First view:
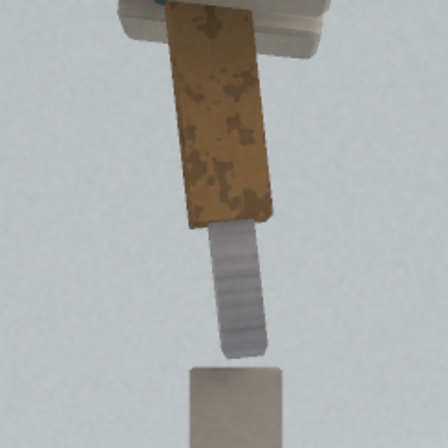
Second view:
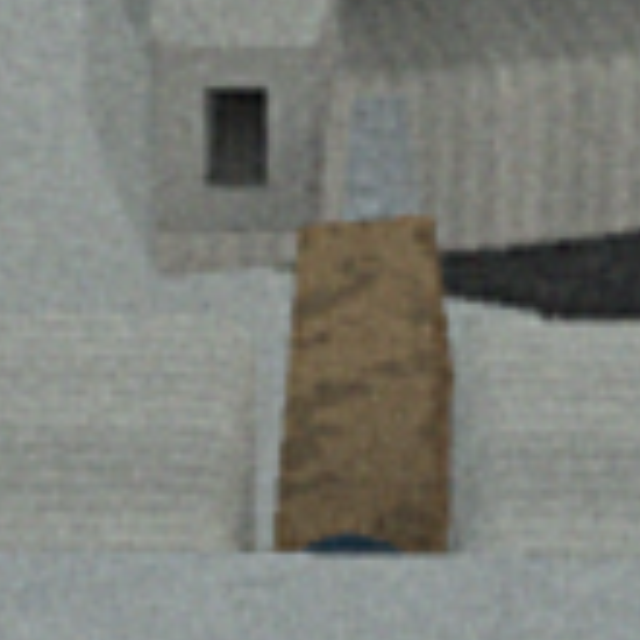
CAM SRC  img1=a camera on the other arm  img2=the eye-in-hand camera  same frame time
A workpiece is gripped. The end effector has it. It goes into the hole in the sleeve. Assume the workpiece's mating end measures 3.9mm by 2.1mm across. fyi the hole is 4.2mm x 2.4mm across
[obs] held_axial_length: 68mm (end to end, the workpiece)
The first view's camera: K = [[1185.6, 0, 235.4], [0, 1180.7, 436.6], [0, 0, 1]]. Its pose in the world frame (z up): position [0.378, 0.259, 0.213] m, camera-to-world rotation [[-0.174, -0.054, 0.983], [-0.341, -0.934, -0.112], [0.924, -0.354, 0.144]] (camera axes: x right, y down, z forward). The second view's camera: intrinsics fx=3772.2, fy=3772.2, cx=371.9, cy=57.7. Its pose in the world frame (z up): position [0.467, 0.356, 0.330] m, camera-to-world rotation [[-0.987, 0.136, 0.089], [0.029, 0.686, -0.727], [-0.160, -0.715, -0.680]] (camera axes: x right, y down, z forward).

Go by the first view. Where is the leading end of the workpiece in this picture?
[245, 357]

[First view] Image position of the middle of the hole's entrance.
[235, 366]

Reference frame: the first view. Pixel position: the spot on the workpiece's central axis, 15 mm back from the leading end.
[226, 185]

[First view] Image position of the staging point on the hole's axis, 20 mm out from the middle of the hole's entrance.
[235, 147]

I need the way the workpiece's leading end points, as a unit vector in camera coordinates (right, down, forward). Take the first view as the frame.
[0.11, 0.99, 0.06]

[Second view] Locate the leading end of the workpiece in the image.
[385, 129]

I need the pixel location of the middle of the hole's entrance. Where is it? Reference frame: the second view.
[234, 137]

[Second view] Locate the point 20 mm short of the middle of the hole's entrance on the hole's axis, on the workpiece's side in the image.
[197, 387]

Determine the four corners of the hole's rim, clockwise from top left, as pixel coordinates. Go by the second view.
[202, 85], [267, 87], [266, 188], [202, 187]

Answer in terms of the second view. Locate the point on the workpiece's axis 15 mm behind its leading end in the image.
[375, 352]

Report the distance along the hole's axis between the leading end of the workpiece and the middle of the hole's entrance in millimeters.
0.8 mm

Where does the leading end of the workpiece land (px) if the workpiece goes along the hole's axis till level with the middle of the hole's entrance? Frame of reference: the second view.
[386, 121]

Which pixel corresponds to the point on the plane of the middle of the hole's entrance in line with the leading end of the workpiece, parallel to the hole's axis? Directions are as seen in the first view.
[245, 366]

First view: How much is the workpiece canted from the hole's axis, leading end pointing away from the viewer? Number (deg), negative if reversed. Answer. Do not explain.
0.2

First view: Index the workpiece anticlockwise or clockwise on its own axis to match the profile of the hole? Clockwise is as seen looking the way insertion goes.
Clockwise

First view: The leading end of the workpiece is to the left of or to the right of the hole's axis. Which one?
Right

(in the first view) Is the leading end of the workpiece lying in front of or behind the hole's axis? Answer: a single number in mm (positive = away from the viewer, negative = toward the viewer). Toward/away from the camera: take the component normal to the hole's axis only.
-5.7

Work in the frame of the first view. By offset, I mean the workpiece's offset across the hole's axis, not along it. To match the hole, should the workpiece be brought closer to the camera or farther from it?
Farther

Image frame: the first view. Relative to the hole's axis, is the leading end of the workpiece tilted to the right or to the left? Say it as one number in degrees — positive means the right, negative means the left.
6.3

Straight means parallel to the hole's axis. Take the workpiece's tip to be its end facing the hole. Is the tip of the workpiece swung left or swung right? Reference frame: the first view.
It's swung right.
